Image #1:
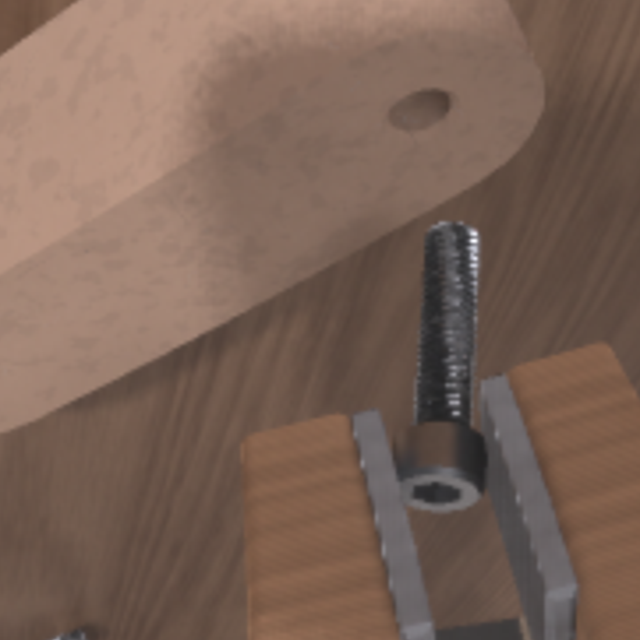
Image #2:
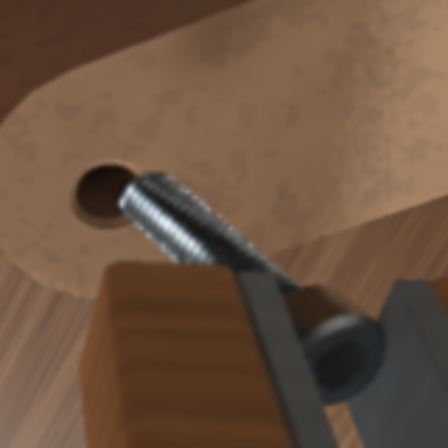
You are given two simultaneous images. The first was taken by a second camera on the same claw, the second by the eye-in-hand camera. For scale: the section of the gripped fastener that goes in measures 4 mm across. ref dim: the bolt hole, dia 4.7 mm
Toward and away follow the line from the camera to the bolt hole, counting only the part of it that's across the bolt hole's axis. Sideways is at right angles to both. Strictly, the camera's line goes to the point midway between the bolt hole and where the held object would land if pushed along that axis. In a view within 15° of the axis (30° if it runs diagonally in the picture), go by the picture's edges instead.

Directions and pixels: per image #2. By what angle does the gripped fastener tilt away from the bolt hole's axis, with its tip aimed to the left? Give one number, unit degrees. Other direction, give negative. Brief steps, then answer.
Tip at [146, 194]
10 mm back along its center line: [236, 274]
If it were straight, that would be at [189, 270]
The difference has a component of 40.1 px to the right
At about 17.25 px/mm, that's 40.1 / 17.25 = 2.3 mm
Its tail end leans asin(2.3 / 10) = 13° that way, so its tip points to the left
Final answer: 13
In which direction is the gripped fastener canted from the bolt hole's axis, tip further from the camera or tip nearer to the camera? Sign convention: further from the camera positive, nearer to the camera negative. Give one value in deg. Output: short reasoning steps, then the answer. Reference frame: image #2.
Tip at [146, 194]
10 mm back along its center line: [236, 274]
If it were straight, that would be at [189, 270]
The difference has a component of 26.5 px further from the camera
At about 14.2 px/mm, that's 26.5 / 14.2 = 1.9 mm
Its tail end leans asin(1.9 / 10) = 11° that way, so its tip points nearer to the camera
Final answer: -11
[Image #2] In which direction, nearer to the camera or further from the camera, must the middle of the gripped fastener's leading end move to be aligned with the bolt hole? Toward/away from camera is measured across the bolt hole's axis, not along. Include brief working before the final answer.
Image #2: tip at [146, 194], bolt hole at [110, 195]
Image #1: tip at [452, 235], bolt hole at [422, 116]
Let g be the gap along the axis, d the offset away from image #2's camera, and s the offset to the right in image #2
s ≈ 2.2 mm
In image #2 it looks 0.9 mm out along the axis: 0.51 g + 0.86 d - 0.02 s = 0.9
In image #1 it looks 8.4 mm out along the axis: 0.81 g - 0.55 d + 0.23 s = 8.4
Solving: g = 7.5 mm, d = -3.3 mm
Final answer: Further
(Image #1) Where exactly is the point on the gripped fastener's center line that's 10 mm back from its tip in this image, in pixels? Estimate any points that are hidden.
[446, 362]
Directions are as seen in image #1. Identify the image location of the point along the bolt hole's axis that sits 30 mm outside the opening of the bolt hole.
[543, 507]
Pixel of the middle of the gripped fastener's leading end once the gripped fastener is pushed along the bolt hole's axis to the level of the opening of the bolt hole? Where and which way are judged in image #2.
[119, 146]
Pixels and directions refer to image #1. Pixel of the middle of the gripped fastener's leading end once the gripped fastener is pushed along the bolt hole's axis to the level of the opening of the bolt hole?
[423, 150]
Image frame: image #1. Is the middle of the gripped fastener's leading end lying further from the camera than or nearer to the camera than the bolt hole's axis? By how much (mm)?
3.9 mm further
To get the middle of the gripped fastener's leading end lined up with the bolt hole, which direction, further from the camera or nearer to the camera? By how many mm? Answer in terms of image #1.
3.9 mm nearer
